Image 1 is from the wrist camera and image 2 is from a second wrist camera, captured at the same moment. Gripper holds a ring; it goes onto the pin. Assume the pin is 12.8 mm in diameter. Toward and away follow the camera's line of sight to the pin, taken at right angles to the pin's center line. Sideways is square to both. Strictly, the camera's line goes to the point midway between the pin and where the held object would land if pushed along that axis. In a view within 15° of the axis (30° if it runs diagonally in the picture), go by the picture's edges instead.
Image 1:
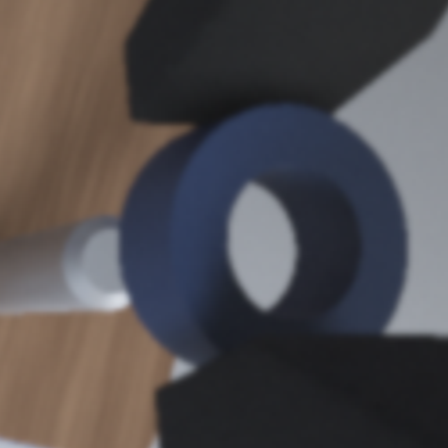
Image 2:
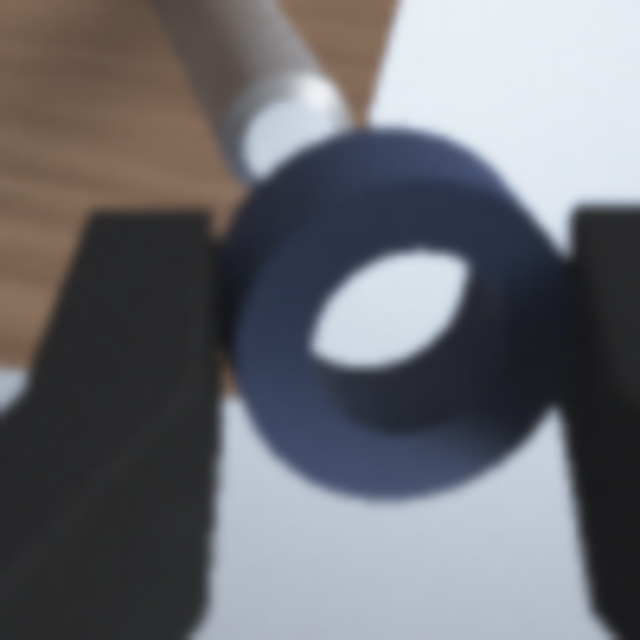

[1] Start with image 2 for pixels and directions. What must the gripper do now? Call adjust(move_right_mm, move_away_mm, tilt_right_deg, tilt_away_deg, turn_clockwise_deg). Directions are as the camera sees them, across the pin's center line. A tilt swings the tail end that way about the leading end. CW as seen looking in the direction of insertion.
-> adjust(-0.3, 0.1, 0, 1, 0)
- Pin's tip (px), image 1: (113, 261)
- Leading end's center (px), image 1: (234, 248)
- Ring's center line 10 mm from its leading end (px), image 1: (284, 243)
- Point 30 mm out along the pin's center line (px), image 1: (220, 248)
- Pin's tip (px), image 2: (290, 144)
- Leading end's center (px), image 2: (373, 281)
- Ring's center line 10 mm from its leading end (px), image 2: (404, 333)
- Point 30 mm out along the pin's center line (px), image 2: (362, 269)
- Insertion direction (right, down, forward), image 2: [-0.22, -0.39, 0.89]
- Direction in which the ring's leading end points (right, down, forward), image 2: [-0.22, -0.38, 0.90]
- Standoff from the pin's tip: 0.0329 m
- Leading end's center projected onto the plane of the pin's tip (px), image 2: (292, 141)
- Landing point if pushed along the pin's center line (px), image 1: (115, 263)
